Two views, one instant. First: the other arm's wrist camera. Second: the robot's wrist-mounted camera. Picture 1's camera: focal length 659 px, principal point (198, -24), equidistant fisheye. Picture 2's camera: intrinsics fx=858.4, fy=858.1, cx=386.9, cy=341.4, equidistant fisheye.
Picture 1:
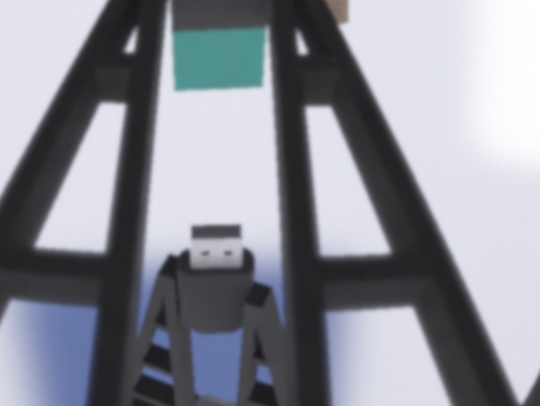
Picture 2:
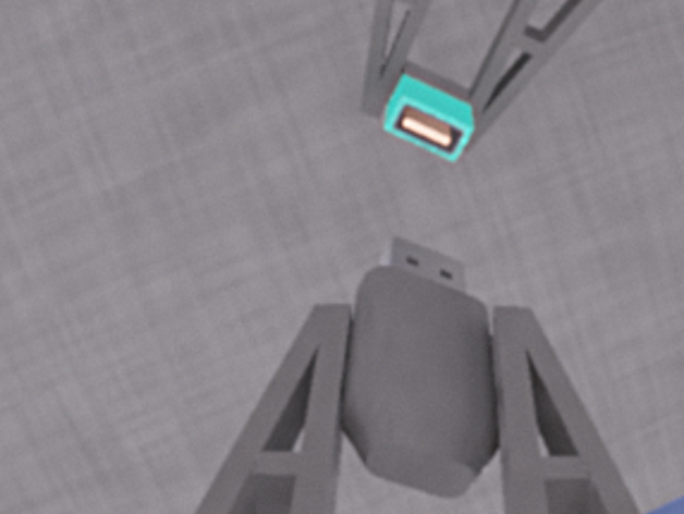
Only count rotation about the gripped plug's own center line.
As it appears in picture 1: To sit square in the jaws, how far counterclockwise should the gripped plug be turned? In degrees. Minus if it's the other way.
-24
